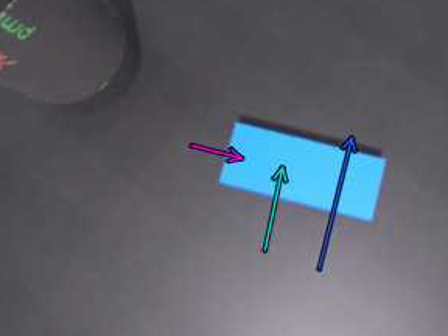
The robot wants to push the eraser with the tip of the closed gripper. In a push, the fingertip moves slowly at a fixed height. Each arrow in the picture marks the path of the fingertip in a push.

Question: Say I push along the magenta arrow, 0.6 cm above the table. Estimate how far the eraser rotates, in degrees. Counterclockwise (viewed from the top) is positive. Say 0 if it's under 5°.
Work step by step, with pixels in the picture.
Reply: The push goes from (191, 145) to (241, 158).
In the picture, it goes mostly right.
The center of mass is at (303, 172).
The push's line passes through the center of mass.
Pushing right, through the center of mass, slides it with almost no turn.
Answer: 0
